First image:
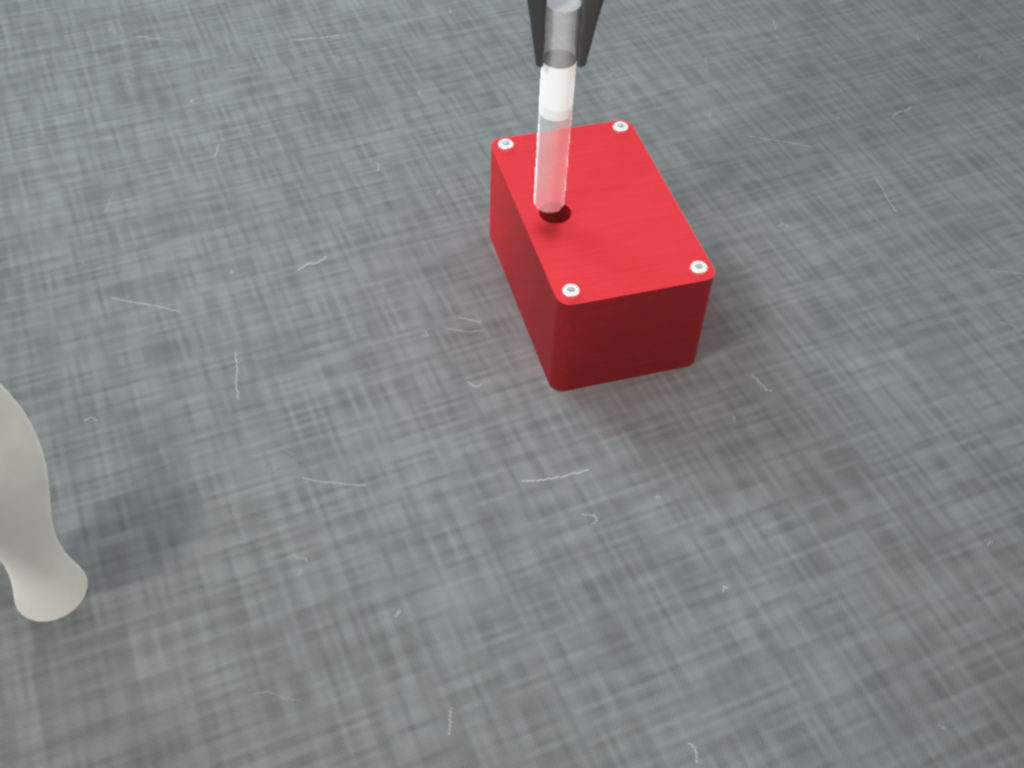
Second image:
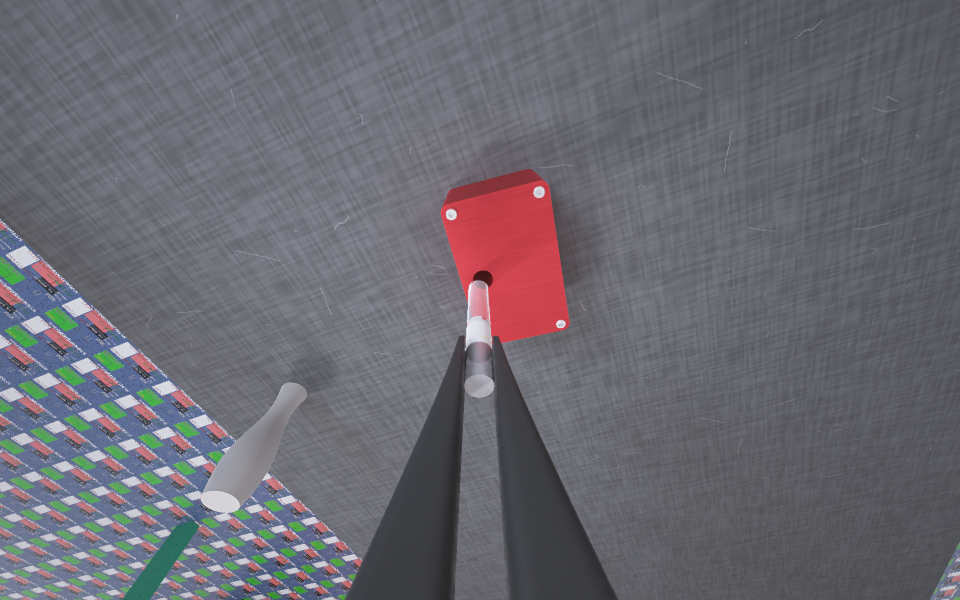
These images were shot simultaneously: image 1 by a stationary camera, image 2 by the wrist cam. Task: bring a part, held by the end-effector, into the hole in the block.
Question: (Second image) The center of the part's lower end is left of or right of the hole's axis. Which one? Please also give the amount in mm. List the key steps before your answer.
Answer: Tip at [478, 288], hole at [483, 279]
Gap along the axis ≈ 6.2 mm
Pushed straight in, it lands at [478, 283]
Its miss has a component of 4.8 px left
Scale that way ≈ 1.73 px/mm
Offset = 4.8 / 1.73 = 2.8 mm
=> 2.8 mm left
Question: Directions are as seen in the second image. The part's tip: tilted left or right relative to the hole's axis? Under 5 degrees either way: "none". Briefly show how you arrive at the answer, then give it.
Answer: Tip at [478, 288]
50 mm back along its center line: [478, 339]
If it were straight, that would be at [478, 339]
The difference has a component of 0.0 px right
At about 2.3 px/mm, that's 0.0 / 2.3 = 0.0 mm
Its back end leans asin(0.0 / 50) = 0° that way
=> none
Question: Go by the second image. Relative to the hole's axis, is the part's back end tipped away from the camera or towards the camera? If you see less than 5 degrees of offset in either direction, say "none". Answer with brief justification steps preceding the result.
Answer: Tip at [478, 288]
50 mm back along its center line: [478, 339]
If it were straight, that would be at [478, 339]
The difference has a component of 0.0 px away from the camera
At about 1.9 px/mm, that's 0.0 / 1.9 = 0.0 mm
Its back end leans asin(0.0 / 50) = 0° that way
=> none
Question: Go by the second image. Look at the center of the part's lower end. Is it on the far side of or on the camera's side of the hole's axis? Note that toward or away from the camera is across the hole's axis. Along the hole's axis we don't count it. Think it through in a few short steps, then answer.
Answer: The second image: tip at [478, 288], hole at [483, 279]
The first image: tip at [548, 203], hole at [555, 212]
Let g be the gap along the axis, d the offset away from the second image's camera, and s the offset to the right in the second image
s ≈ -2.8 mm
In the second image it looks 4.7 mm out along the axis: 0.42 g + 0.91 d + 0.02 s = 4.7
In the first image it looks 3.0 mm out along the axis: 0.76 g - 0.65 d + 0.08 s = 3.0
Solving: g = 6.2 mm, d = 2.3 mm
=> Far side
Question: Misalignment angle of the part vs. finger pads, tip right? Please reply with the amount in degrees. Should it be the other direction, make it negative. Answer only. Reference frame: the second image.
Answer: 0
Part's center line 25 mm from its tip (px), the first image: [552, 146]
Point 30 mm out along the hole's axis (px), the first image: [560, 145]
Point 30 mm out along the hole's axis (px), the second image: [484, 305]
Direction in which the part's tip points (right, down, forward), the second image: [-0.01, -0.47, 0.88]
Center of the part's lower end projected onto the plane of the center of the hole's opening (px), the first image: [547, 216]
